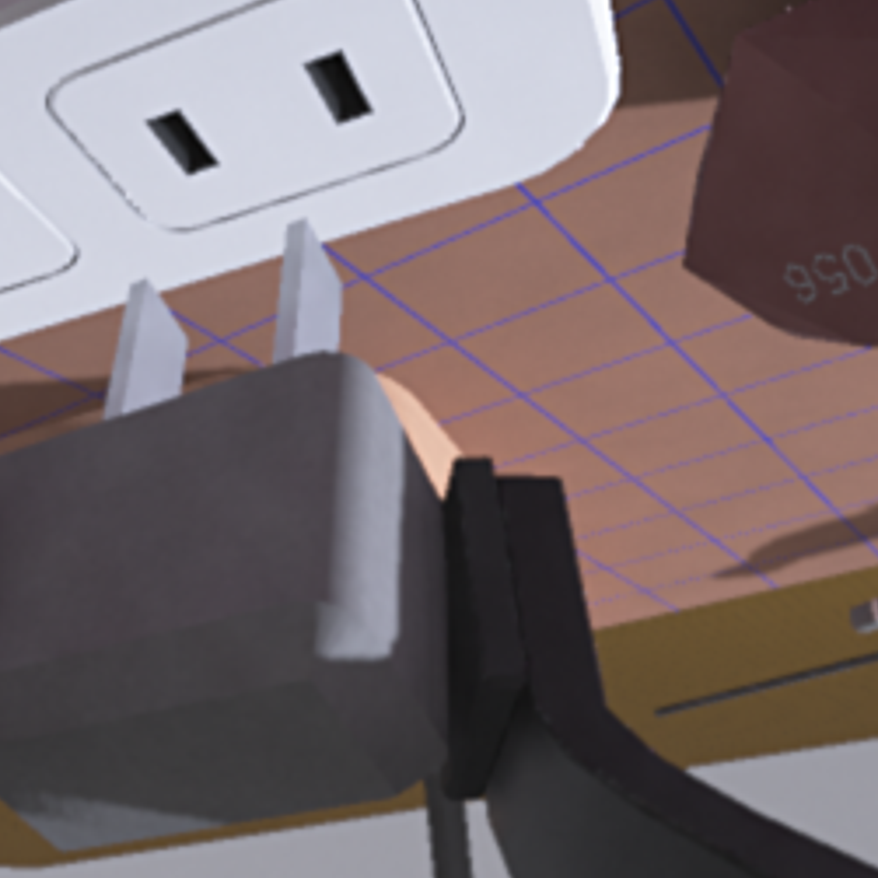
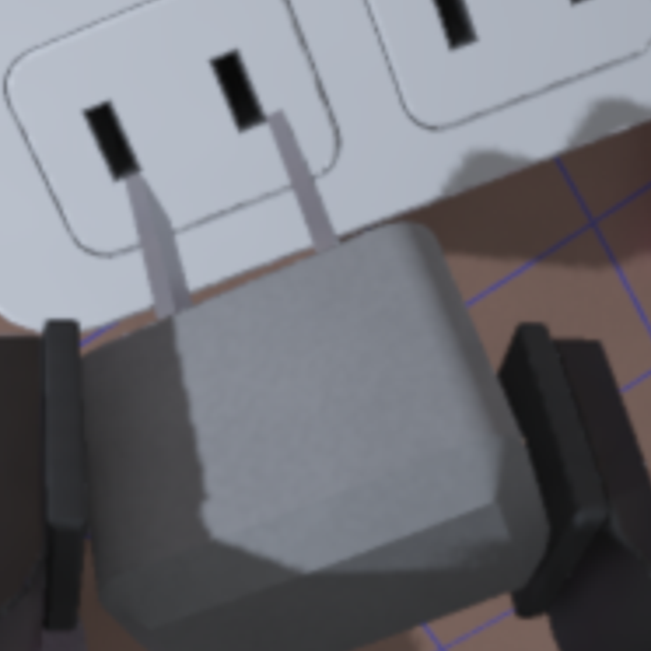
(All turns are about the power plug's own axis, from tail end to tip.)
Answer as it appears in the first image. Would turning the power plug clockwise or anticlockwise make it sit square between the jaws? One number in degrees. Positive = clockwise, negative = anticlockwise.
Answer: +28
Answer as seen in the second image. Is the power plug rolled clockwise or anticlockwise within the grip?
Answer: Anticlockwise
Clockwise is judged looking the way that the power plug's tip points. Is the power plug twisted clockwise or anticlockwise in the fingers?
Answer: Anticlockwise
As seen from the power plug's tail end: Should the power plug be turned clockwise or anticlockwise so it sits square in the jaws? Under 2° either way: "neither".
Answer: Clockwise
